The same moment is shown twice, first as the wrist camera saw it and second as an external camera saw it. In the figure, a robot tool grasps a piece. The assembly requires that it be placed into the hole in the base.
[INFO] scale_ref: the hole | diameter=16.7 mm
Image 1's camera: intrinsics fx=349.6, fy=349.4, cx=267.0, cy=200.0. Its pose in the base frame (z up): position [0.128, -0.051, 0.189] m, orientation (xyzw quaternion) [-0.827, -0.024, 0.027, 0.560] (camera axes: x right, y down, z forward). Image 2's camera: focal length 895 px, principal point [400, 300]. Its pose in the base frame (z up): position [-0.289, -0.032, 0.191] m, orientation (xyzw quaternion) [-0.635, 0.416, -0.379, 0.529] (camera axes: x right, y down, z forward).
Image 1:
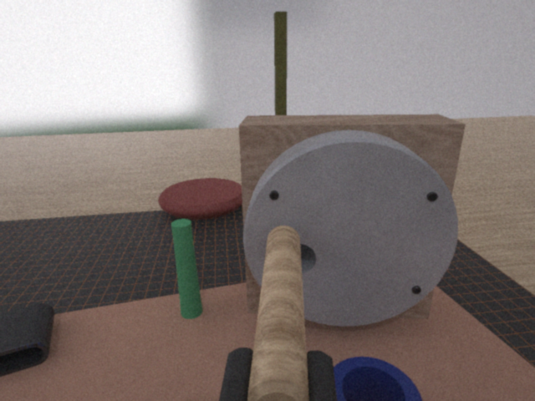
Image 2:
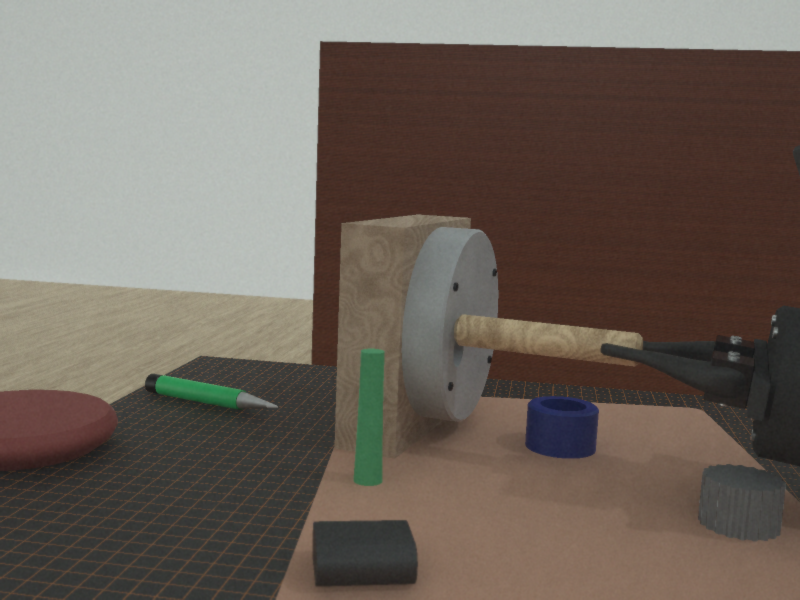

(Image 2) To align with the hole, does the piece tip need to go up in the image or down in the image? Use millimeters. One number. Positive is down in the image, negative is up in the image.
10.1
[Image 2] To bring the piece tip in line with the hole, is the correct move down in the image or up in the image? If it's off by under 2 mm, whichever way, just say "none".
down
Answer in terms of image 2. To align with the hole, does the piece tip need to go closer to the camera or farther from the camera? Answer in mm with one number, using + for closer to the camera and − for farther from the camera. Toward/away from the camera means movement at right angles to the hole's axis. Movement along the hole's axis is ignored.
-9.7
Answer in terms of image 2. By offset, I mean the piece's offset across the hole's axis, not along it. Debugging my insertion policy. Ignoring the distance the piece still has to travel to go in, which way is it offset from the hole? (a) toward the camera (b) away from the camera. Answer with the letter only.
a
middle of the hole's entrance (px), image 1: [299, 258]
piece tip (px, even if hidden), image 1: [283, 238]
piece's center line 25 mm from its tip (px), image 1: [282, 267]
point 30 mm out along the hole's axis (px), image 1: [300, 297]
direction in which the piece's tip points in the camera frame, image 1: [0.06, -0.37, 0.93]
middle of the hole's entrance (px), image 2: [458, 350]
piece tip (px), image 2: [457, 329]
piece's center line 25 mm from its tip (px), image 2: [507, 335]
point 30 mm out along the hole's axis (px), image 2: [517, 357]
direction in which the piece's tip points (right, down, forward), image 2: [-0.93, -0.10, 0.35]
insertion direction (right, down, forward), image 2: [-0.93, -0.09, 0.36]
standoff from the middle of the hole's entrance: 1.1 mm
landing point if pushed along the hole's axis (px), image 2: [455, 329]
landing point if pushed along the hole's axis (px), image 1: [283, 237]
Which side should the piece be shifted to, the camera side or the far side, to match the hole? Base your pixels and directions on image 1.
The far side, 11.8 mm.
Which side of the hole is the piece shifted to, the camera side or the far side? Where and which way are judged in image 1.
The camera side, 11.8 mm.
